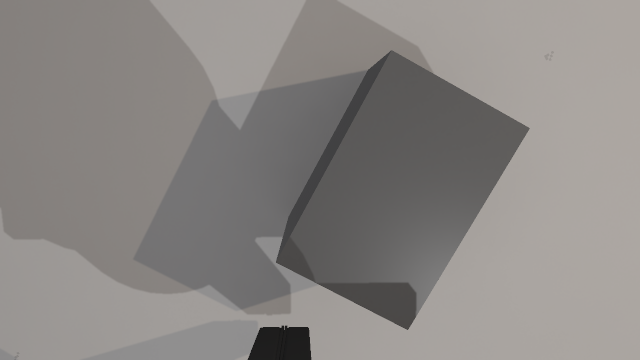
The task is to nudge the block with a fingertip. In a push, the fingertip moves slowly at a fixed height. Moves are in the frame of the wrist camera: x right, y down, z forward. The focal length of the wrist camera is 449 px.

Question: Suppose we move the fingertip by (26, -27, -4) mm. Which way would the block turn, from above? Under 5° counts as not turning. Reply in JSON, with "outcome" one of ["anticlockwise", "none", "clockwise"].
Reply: {"outcome": "anticlockwise"}
